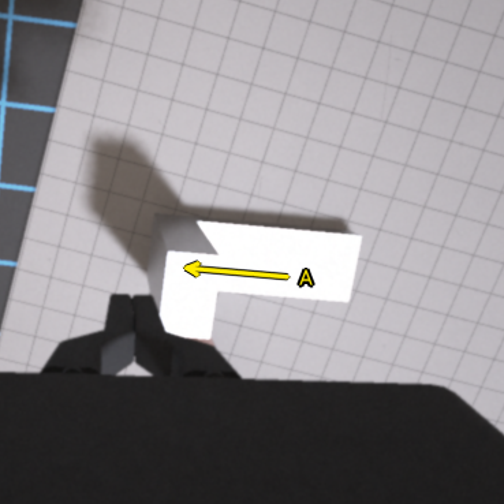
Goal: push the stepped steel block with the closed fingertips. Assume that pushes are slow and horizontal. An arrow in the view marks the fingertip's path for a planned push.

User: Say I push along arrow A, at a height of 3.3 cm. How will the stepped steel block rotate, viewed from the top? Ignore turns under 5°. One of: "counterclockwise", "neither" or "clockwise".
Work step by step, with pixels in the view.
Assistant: The push goes from (287, 276) to (186, 268).
In the view, it goes mostly left.
The center of mass is at (218, 263). Projected to the push's height, it's at (223, 272).
The push's line passes through the center of mass.
Pushing left, through the center of mass, slides it with almost no turn.
Answer: neither
